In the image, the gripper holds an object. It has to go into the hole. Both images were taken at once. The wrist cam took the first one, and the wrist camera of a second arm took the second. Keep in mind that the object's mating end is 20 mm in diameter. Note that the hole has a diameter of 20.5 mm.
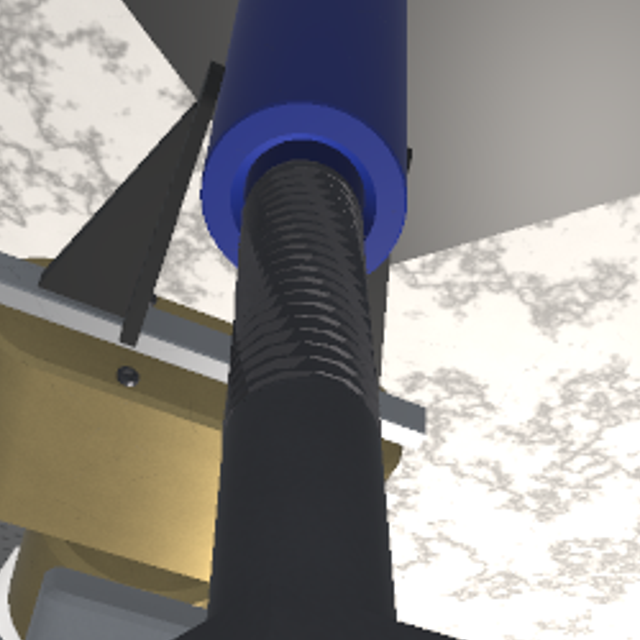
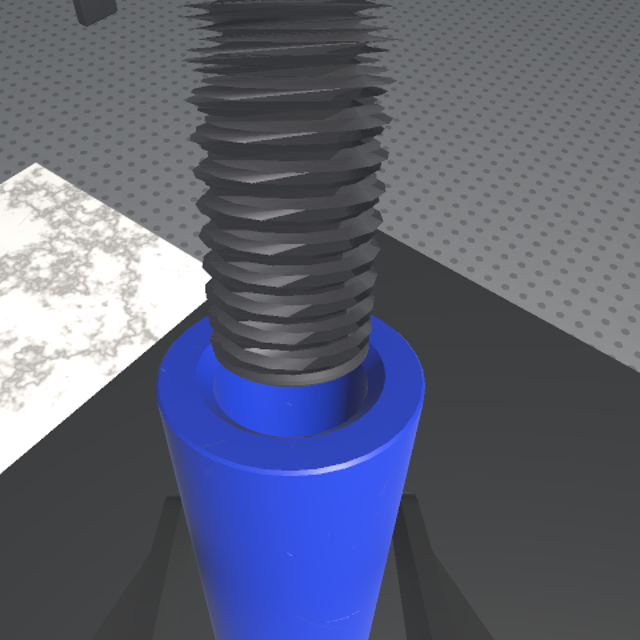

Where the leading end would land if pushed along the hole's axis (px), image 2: (290, 369)
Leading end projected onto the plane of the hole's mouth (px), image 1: (303, 206)
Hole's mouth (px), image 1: (303, 205)
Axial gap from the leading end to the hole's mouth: 3.7 mm
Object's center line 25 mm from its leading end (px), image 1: (302, 293)
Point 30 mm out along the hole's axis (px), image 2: (289, 116)
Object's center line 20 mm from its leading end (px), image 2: (290, 177)
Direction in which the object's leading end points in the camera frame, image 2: [0.00, 0.82, 0.58]

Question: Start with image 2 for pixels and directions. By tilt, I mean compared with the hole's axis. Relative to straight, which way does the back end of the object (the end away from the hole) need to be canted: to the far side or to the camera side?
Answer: Camera side

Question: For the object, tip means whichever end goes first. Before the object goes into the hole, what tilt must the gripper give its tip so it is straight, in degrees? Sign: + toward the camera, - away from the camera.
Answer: -9°
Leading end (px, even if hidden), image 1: (302, 218)
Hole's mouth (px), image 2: (290, 368)
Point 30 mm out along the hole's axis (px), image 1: (291, 318)
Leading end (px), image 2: (290, 346)
